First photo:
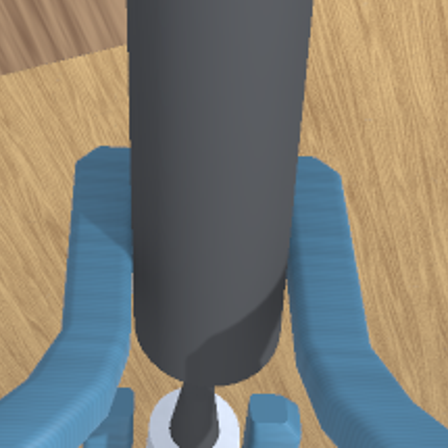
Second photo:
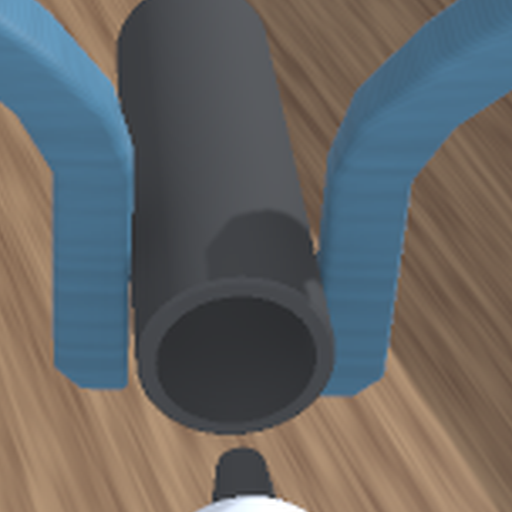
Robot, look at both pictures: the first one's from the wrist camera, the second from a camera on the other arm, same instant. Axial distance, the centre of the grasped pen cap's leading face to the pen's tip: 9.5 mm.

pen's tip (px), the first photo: (198, 386)
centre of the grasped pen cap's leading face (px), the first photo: (206, 323)
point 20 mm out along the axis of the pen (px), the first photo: (212, 243)
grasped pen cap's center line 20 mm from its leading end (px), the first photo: (213, 155)
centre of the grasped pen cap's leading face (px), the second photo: (236, 361)
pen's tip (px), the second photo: (241, 465)
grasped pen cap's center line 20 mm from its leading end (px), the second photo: (211, 191)
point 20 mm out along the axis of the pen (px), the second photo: (225, 262)
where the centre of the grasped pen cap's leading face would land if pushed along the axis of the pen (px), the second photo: (244, 465)
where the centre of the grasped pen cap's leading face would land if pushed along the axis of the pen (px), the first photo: (200, 386)
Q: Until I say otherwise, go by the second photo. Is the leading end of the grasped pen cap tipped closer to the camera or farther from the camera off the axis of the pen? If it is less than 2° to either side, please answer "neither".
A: neither
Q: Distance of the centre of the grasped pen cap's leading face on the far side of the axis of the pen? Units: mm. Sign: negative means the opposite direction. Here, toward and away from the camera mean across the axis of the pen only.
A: 0.0
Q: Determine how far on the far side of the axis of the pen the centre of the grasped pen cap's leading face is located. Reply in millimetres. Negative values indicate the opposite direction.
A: 0.0
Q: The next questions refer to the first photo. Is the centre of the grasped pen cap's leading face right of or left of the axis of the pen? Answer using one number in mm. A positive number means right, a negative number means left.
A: +0.2
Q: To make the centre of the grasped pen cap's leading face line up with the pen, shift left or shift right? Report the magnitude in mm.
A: 0.2 mm left
